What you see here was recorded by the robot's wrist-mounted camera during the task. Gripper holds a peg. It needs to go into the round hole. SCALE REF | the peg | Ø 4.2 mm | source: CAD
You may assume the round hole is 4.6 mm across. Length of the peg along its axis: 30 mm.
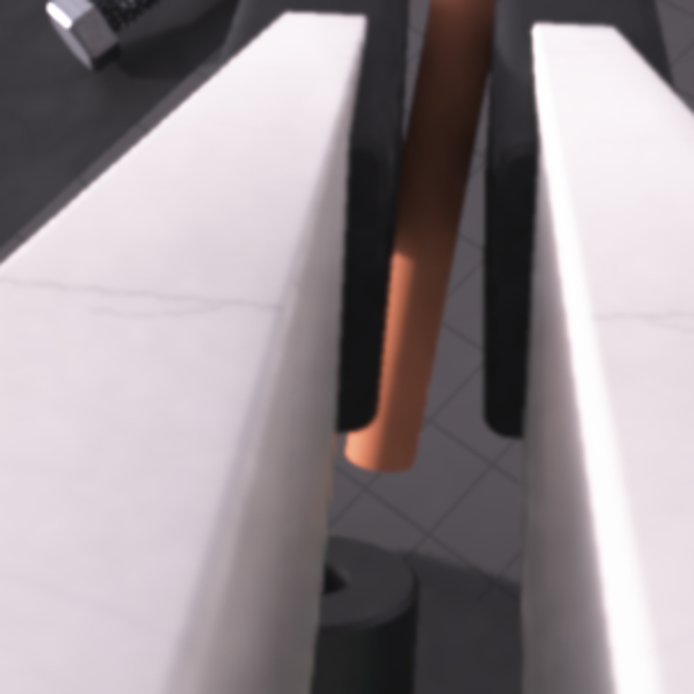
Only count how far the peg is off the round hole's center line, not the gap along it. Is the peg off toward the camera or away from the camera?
toward the camera
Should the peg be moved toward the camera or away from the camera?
away from the camera
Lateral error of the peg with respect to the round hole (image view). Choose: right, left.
Right
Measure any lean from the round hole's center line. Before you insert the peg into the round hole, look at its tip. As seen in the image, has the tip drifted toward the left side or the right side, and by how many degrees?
The left side, 7 degrees
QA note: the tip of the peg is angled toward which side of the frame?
Left
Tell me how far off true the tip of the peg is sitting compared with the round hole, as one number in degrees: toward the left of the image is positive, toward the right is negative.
7°
